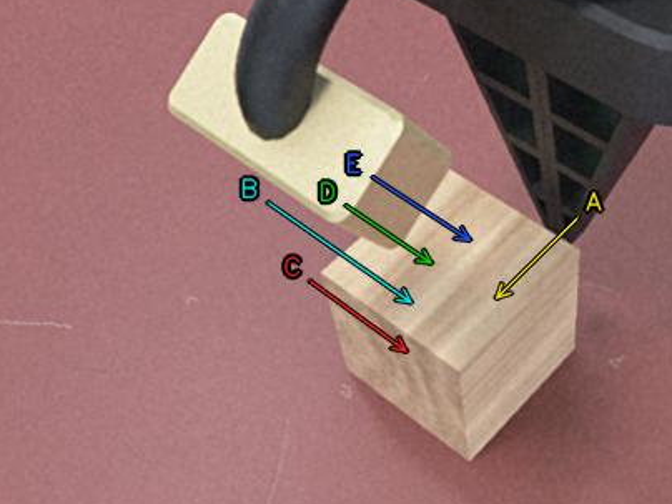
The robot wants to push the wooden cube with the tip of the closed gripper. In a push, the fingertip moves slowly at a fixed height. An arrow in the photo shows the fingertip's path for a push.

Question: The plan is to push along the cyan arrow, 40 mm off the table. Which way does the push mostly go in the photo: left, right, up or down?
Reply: right

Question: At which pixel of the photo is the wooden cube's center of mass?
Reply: (456, 313)

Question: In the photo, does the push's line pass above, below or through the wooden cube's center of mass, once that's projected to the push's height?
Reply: Below it

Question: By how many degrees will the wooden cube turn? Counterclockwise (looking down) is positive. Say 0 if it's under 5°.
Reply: 18
